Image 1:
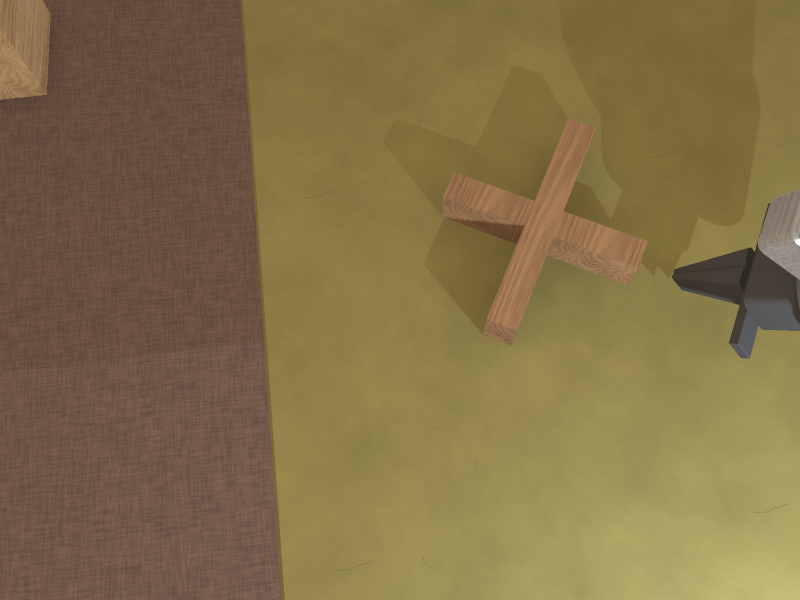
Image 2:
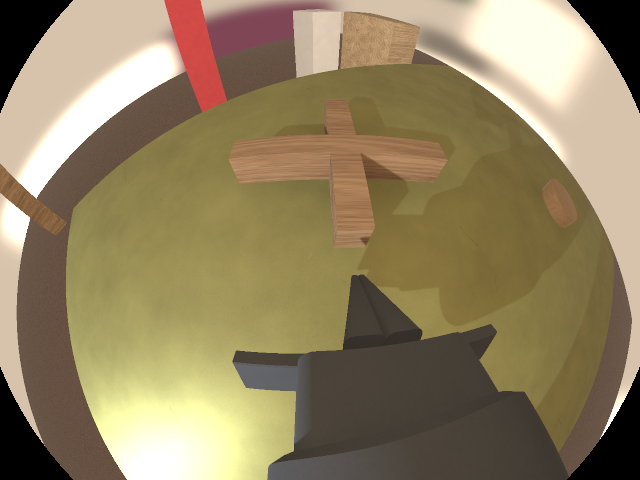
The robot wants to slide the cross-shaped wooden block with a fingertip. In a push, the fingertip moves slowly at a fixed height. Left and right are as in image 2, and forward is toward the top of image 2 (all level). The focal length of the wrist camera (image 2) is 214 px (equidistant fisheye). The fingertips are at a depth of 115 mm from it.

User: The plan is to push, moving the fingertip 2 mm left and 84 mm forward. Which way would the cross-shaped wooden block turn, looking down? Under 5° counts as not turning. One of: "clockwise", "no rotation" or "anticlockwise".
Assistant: no rotation
